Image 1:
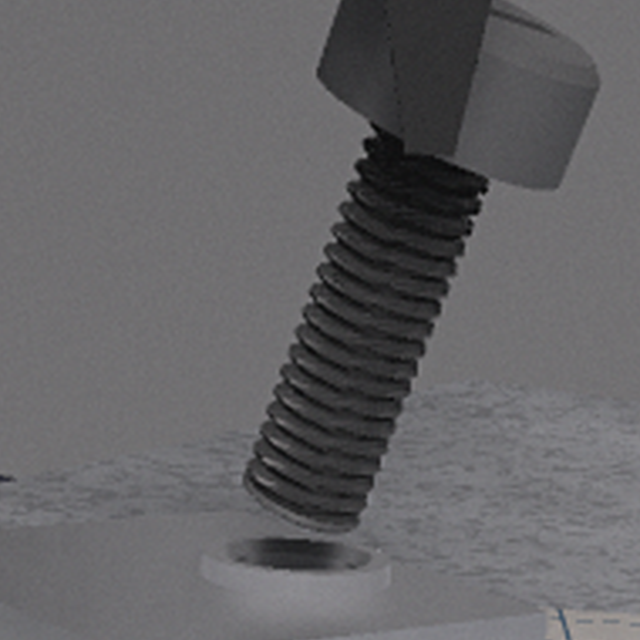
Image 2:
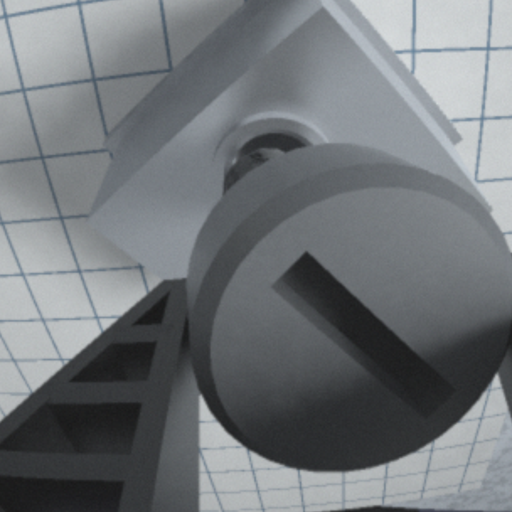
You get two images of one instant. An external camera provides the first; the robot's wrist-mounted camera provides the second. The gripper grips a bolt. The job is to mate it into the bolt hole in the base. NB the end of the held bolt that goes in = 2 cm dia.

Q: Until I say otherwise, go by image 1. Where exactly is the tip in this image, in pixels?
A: [299, 504]
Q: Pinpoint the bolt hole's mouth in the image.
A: [296, 554]
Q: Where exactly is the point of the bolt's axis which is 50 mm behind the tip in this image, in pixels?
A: [414, 197]
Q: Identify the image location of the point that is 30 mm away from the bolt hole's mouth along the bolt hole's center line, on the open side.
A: [301, 355]
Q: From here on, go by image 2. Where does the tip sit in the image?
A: [264, 190]
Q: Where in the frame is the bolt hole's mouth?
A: [274, 174]
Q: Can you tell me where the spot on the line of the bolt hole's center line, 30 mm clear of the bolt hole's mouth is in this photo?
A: [278, 250]
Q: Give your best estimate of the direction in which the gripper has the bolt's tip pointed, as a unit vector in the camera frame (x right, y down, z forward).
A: [-0.22, -0.22, 0.95]
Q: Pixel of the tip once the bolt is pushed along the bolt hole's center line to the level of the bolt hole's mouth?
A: [264, 174]
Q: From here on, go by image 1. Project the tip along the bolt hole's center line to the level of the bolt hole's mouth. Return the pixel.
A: [298, 551]
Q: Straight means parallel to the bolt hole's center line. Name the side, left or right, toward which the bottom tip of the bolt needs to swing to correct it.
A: right
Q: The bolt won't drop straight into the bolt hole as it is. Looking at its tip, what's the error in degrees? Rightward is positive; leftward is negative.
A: -18°
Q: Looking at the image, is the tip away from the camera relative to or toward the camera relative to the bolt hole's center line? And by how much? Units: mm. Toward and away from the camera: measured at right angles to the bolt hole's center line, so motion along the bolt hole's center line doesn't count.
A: Away, 2.4 mm
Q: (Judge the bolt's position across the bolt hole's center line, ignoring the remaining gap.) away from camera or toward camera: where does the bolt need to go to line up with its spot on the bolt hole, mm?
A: toward camera, 2.4 mm
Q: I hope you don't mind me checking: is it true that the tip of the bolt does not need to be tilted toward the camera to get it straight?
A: No
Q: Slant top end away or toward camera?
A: away
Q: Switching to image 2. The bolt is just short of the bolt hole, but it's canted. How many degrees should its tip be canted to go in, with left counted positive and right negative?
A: -8°
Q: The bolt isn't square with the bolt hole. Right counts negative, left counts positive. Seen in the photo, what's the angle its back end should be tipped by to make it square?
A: 8°
